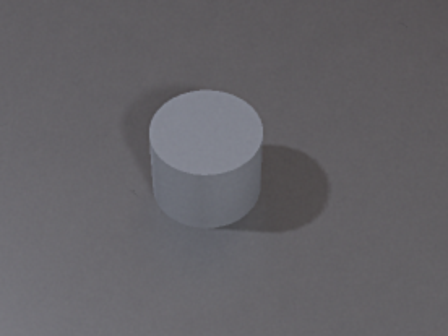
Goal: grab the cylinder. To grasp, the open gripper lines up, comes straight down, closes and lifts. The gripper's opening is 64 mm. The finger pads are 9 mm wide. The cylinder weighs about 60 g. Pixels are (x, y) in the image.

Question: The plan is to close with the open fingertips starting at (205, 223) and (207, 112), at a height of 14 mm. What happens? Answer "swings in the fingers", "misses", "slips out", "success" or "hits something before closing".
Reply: success
